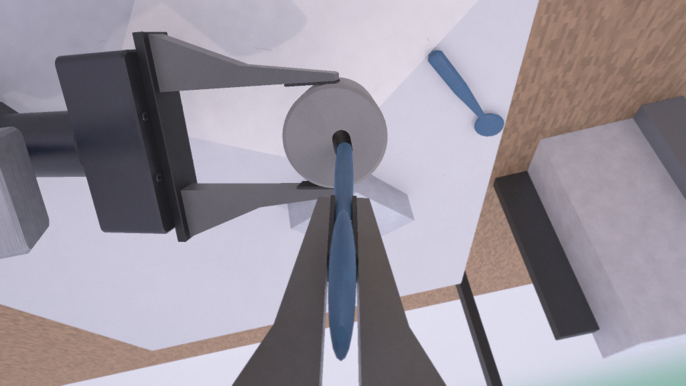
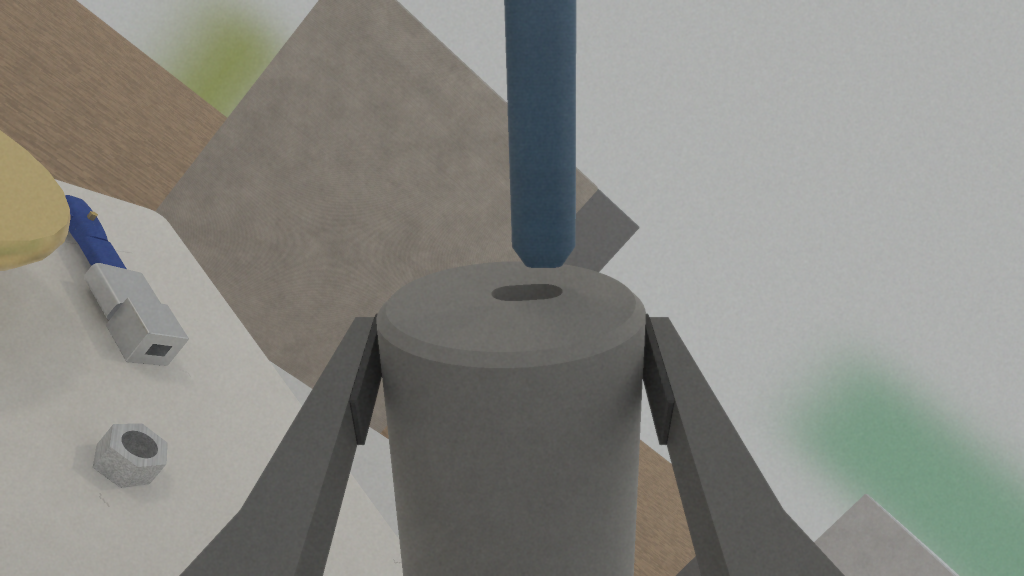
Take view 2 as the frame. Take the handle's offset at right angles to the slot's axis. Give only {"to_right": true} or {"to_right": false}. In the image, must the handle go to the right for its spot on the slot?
{"to_right": false}
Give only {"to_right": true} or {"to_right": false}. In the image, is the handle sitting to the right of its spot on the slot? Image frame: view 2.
{"to_right": true}
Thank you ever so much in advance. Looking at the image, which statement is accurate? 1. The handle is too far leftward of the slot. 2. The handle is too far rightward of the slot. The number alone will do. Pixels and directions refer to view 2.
2
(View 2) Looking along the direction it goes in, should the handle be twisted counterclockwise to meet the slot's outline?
Yes.
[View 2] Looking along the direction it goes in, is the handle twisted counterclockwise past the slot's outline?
No.
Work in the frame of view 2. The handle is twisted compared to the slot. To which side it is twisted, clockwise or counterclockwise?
Clockwise
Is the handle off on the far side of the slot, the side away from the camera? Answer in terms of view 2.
Yes
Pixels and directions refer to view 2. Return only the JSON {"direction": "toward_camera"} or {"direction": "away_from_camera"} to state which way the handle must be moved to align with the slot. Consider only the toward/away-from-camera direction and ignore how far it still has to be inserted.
{"direction": "toward_camera"}
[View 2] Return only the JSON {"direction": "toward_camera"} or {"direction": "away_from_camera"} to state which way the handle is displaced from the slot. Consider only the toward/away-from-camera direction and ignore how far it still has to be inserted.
{"direction": "away_from_camera"}
